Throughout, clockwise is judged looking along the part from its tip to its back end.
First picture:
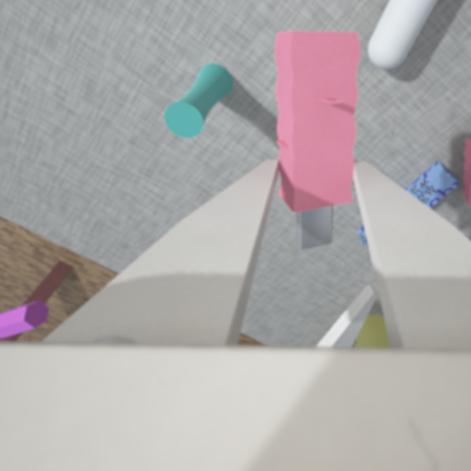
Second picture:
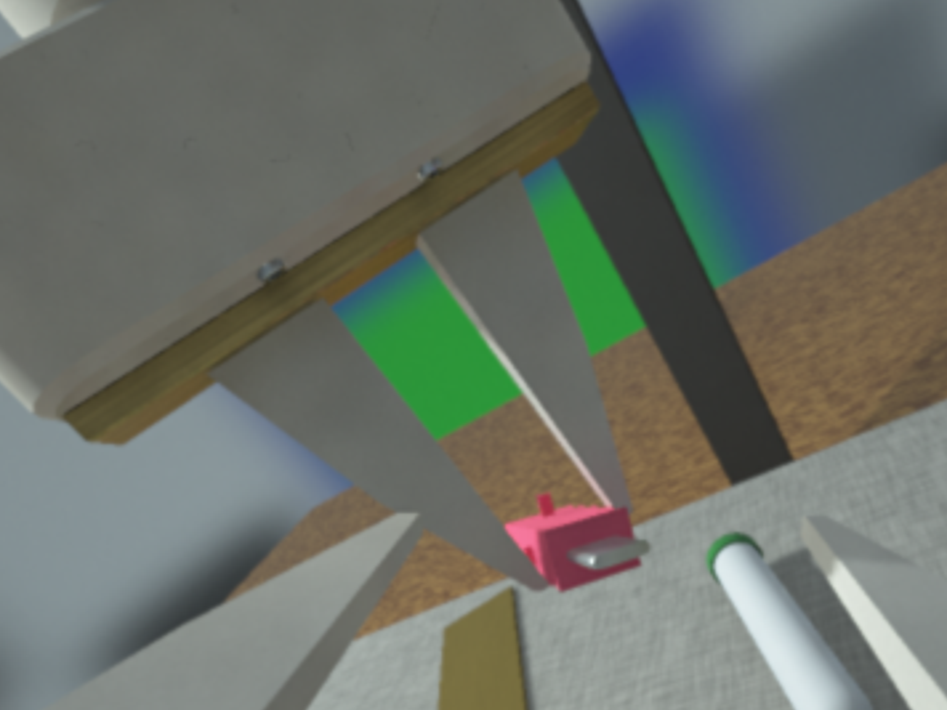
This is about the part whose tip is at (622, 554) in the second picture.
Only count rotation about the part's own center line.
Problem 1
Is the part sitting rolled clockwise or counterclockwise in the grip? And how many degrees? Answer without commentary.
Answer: 23.1° clockwise
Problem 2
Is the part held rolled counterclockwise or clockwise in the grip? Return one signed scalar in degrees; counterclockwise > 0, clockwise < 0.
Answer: -23.1
